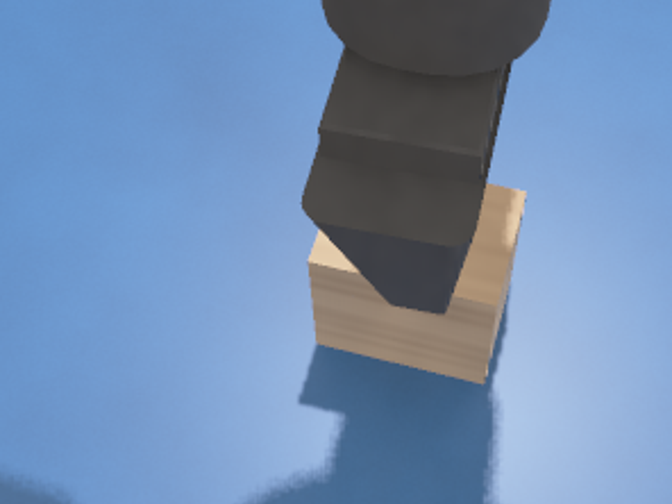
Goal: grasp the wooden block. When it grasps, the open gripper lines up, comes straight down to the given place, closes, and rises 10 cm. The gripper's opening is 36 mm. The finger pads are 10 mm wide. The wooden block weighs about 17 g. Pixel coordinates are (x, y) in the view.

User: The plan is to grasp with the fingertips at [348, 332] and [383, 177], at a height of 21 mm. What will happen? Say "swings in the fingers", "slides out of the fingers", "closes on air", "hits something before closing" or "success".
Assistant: success
